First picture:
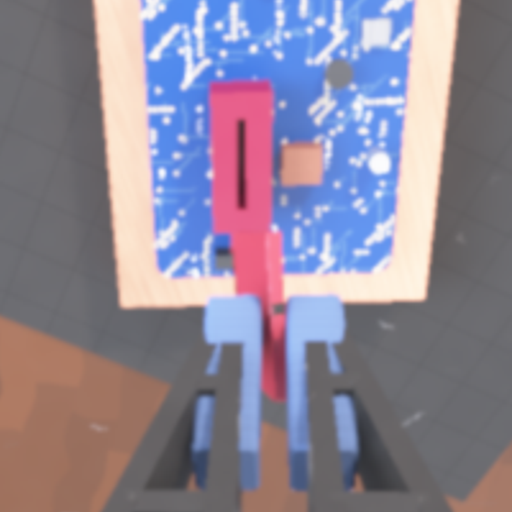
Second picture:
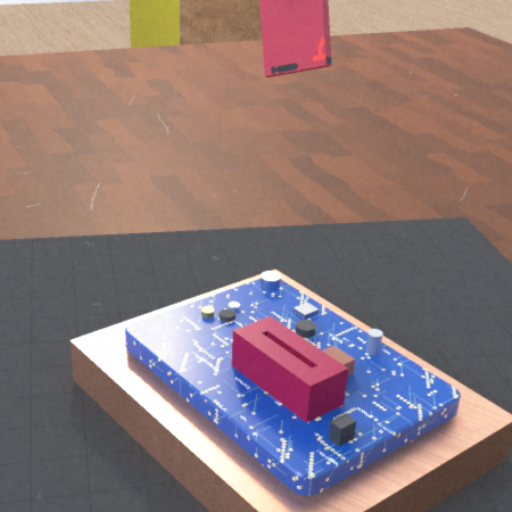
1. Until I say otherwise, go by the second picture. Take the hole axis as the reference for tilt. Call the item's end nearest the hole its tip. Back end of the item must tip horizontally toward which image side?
Right
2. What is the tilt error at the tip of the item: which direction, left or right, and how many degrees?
Right, 8°
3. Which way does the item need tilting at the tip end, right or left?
Left
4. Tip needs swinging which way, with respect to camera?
Away from the camera.
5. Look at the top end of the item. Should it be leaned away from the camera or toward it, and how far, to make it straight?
Toward the camera, 21 degrees
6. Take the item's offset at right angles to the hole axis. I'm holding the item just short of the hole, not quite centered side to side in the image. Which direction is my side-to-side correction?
Rightward.
